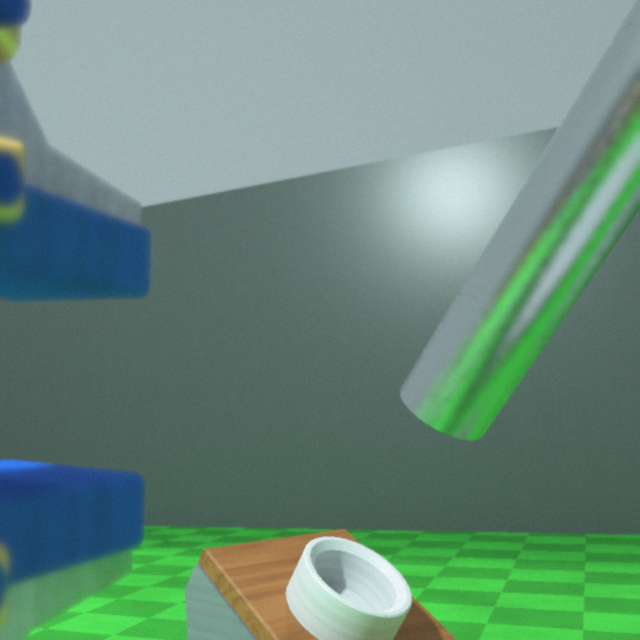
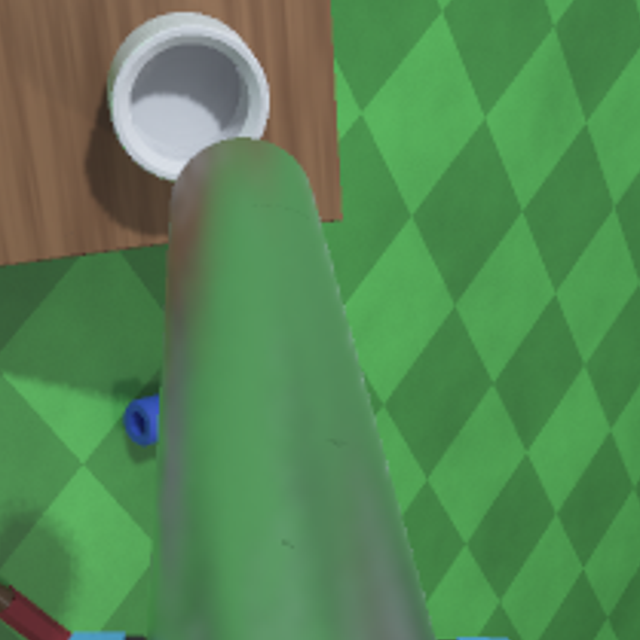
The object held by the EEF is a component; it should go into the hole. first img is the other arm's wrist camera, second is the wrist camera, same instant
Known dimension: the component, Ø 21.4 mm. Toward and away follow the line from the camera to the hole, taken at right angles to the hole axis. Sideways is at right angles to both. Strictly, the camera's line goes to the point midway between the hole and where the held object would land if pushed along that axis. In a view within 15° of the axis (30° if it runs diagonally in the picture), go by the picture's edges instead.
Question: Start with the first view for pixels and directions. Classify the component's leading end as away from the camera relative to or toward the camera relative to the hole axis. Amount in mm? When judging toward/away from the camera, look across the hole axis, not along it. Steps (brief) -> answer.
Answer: The first view: tip at (441, 410), hole at (358, 573)
The second view: tip at (241, 207), hole at (190, 106)
Let g be the gap along the axis, d the offset away from the first view's camera, and s the offset to the right in the first view
s ≈ 0.1 mm
In the first view it looks 44.6 mm out along the axis: 0.85 g + 0.53 d = 44.6
In the second view it looks 16.7 mm out along the axis: 0.26 g + 0.94 d + 0.22 s = 16.7
Solving: g = 50.0 mm, d = 3.9 mm
Answer: 3.9 mm away

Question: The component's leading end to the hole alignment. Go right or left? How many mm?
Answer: 0.1 mm left

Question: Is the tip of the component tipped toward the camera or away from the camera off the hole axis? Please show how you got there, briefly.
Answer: If it were straight, the component would be seen about 69° from end-on
It's seen about 65° from end-on
Its rear end leans 69 - 65 = 4° toward the camera, so its tip points away from the camera
Answer: away
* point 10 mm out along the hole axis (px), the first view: (373, 544)
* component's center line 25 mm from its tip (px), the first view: (495, 327)
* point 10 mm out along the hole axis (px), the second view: (197, 120)
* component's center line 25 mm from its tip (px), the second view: (248, 265)
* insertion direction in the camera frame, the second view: [-0.11, -0.42, 0.90]
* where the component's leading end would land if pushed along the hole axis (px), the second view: (201, 121)
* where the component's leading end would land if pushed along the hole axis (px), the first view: (361, 567)
